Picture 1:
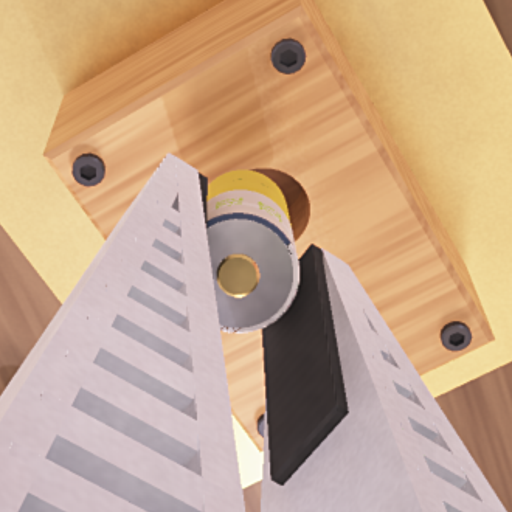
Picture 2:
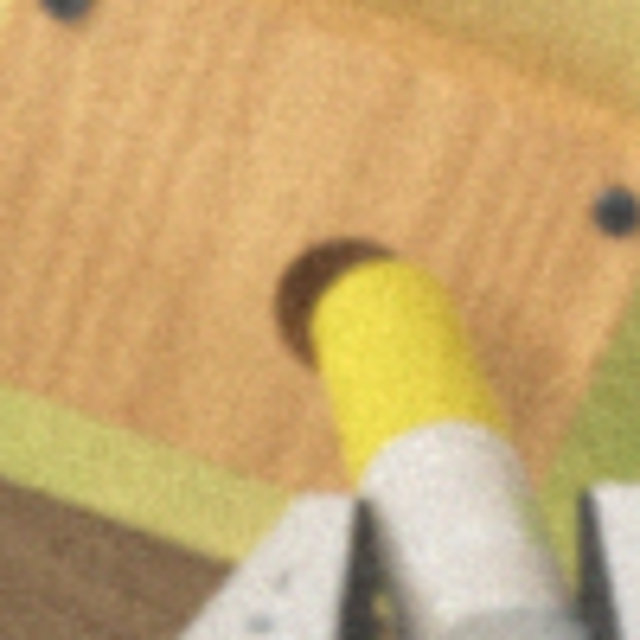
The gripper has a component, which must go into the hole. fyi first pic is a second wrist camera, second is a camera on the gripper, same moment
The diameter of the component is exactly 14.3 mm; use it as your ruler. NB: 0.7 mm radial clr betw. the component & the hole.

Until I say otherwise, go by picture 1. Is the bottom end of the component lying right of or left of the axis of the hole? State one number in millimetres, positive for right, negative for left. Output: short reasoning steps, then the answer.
Tip at [242, 214], hole at [262, 211]
Gap along the axis ≈ 5.4 mm
Pushed straight in, it lands at [242, 199]
Its miss has a component of 20.1 px left
Scale that way ≈ 6.1 px/mm
Offset = 20.1 / 6.1 = 3.3 mm
Final answer: -3.3

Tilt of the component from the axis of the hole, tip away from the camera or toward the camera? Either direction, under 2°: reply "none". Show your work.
Tip at [242, 214]
50 mm back along its center line: [238, 274]
If it were straight, that would be at [249, 397]
The difference has a component of 112.0 px toward the camera
At about 7.2 px/mm, that's 112.0 / 7.2 = 15.6 mm
Its rear end leans asin(15.6 / 50) = 18° that way, so its tip points away from the camera
Final answer: Away

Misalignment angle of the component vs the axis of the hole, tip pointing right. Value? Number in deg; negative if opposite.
1

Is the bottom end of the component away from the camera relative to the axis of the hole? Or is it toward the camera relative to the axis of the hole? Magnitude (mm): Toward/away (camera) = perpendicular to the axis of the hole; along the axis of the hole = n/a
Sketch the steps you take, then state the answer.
Picture 1: tip at [242, 214], hole at [262, 211]
Picture 2: tip at [385, 322], hole at [348, 309]
Let g be the gap along the axis, d the offset away from picture 1's camera, and s the offset to the right in picture 1
s ≈ -3.3 mm
In picture 1 it looks 0.2 mm out along the axis: 0.44 g + 0.9 d + 0.02 s = 0.2
In picture 2 it looks 0.6 mm out along the axis: 0.32 g - 0.58 d + 0.75 s = 0.6
Solving: g = 5.4 mm, d = -2.3 mm
Final answer: Toward, 2.3 mm
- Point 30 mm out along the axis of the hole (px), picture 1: [270, 304]
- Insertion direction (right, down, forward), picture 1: [0.00, -0.45, 0.89]
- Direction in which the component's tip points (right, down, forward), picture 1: [0.03, -0.15, 0.99]
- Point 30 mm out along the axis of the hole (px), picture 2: [325, 419]
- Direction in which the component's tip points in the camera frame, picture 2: [-0.22, -0.59, 0.78]
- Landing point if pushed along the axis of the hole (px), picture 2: [387, 306]

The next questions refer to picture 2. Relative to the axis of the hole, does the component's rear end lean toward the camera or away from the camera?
Away

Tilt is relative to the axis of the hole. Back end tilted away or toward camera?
away
